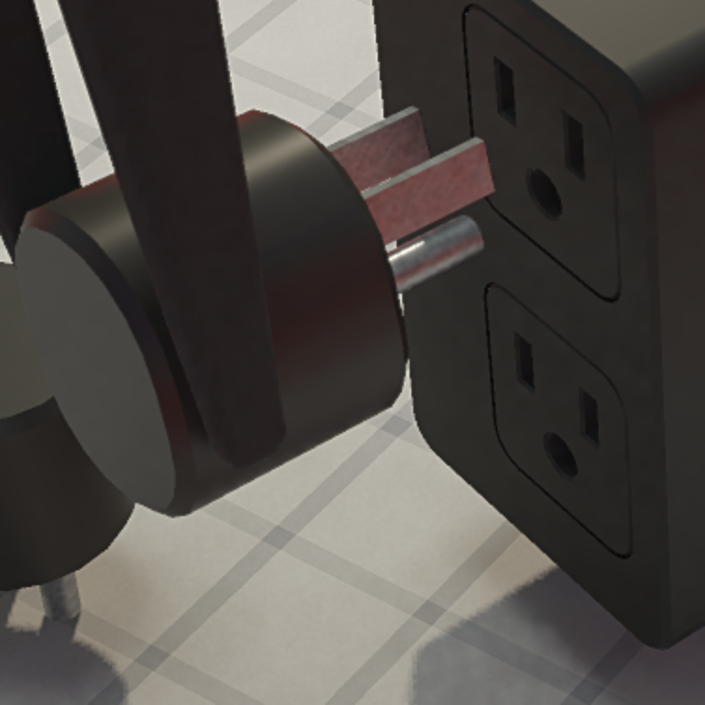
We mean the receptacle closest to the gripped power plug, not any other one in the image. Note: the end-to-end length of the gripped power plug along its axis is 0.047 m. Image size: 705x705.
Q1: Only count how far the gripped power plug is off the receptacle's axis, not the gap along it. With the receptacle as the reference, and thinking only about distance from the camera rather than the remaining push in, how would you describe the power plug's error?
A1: Further from the camera than the target
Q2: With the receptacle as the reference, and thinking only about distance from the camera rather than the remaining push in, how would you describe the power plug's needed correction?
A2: Closer to the camera
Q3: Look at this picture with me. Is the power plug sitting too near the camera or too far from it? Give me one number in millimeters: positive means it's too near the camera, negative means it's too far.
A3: -1 mm
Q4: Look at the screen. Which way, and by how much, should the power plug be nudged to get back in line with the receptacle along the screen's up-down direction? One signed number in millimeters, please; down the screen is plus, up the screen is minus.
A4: +1 mm
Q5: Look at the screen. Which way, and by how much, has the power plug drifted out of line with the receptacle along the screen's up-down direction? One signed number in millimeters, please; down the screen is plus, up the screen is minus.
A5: -1 mm
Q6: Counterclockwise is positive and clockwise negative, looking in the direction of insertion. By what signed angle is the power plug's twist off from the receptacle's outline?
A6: +14°
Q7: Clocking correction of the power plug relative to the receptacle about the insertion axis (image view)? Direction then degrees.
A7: CW 14 deg
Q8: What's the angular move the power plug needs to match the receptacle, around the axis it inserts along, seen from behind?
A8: 14 degrees clockwise
